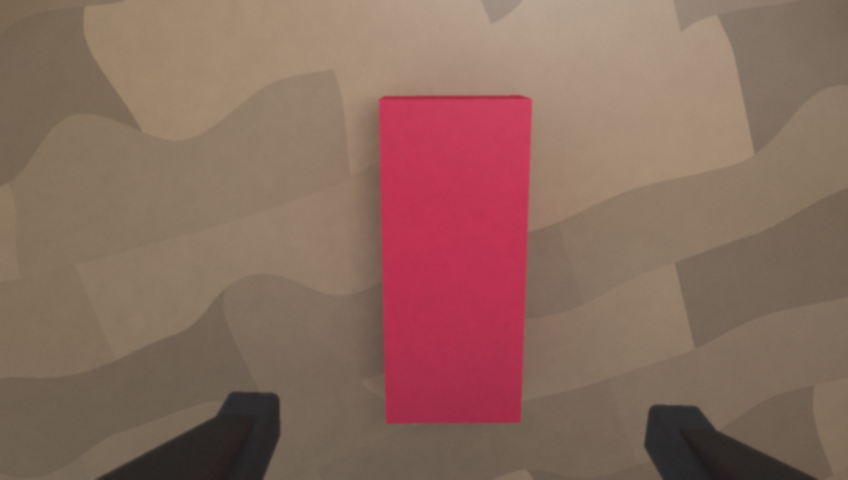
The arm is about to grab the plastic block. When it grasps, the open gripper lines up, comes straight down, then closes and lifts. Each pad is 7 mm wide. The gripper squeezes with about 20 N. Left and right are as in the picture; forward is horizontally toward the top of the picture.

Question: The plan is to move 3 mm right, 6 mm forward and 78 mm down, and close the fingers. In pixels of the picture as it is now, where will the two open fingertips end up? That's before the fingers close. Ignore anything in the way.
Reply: (341, 268) and (573, 275)

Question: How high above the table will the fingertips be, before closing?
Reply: 11 mm

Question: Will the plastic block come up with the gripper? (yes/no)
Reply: yes

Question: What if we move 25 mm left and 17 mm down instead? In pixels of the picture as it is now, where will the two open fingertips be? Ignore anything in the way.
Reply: (180, 376) and (505, 386)

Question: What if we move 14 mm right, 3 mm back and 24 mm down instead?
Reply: (364, 374) and (673, 383)

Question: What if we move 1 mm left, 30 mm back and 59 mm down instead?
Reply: (326, 405) and (569, 413)

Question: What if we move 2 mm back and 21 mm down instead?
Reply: (300, 376) and (614, 385)
